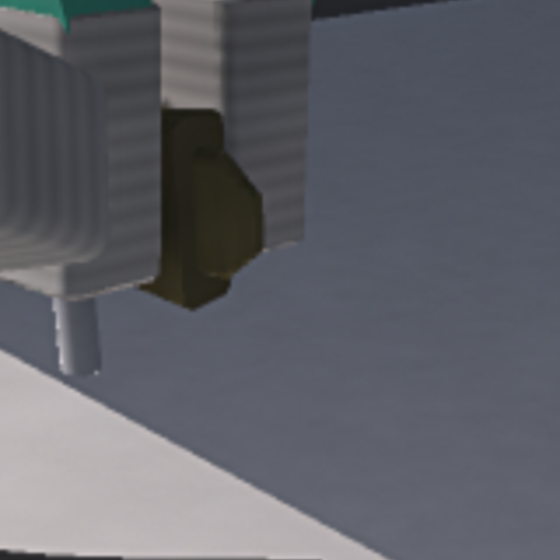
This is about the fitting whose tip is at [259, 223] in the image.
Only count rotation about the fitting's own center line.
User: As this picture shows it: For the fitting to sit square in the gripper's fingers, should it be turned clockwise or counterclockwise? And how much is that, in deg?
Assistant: 6 degrees clockwise
